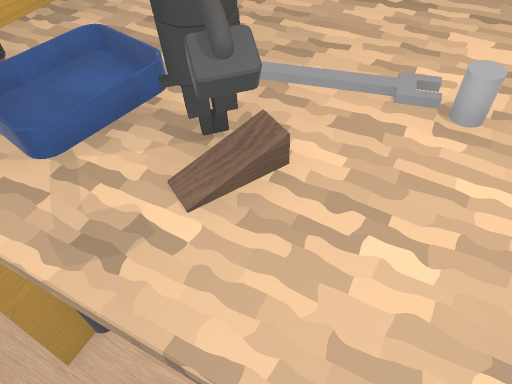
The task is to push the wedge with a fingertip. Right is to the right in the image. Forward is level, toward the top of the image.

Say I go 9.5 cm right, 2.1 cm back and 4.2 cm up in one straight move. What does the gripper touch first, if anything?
The wedge
